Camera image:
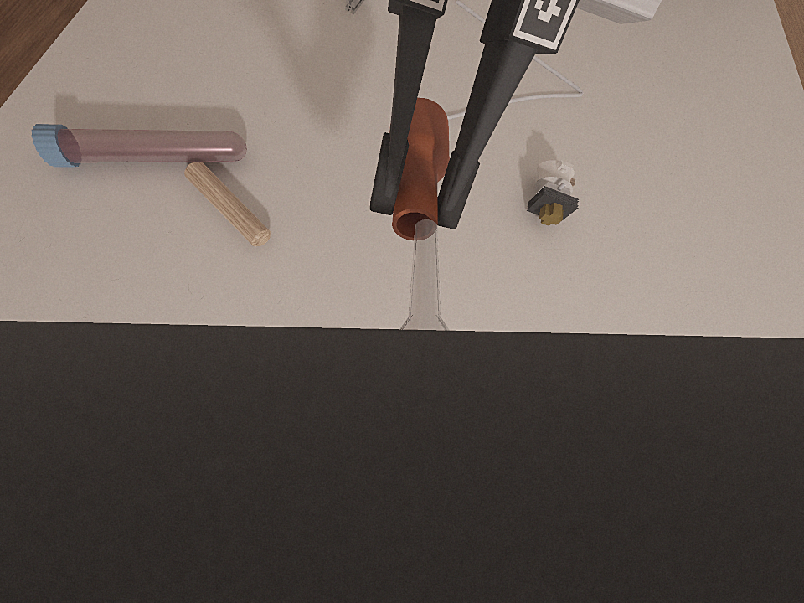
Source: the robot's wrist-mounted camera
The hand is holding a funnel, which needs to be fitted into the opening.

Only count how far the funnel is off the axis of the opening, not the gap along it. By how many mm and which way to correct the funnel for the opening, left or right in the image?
5.2 mm left
